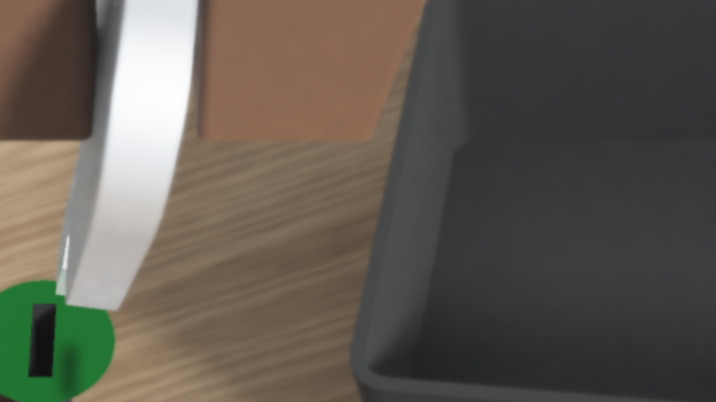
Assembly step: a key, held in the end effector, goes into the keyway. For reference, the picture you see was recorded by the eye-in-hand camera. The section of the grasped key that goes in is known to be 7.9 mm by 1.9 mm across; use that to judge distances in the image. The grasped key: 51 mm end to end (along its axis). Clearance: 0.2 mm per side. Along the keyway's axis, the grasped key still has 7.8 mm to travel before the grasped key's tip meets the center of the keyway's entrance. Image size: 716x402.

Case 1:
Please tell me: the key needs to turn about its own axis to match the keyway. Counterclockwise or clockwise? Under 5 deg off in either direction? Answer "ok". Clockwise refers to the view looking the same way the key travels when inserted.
ok
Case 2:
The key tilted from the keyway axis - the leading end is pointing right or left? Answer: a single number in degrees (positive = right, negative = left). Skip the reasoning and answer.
-5
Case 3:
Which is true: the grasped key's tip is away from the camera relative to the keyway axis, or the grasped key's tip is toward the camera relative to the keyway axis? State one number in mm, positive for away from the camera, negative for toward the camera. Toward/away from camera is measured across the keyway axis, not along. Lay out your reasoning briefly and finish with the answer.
Leading end at (68, 265), keyway at (42, 339)
Gap along the axis ≈ 7.8 mm
Pushed straight in, it lands at (69, 312)
Its miss has a component of 26.5 px away from the camera
Scale that way ≈ 8.77 px/mm
Offset = 26.5 / 8.77 = 3.0 mm
Answer: 3.0
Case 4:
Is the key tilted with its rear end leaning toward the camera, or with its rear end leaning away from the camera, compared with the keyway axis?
toward
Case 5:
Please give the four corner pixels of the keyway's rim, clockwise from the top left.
(32, 303), (56, 304), (52, 377), (27, 377)
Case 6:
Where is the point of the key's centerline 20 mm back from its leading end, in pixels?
(92, 179)
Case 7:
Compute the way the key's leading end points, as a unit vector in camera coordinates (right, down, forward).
[-0.17, 0.23, 0.96]
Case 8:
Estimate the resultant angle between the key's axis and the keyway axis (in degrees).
19
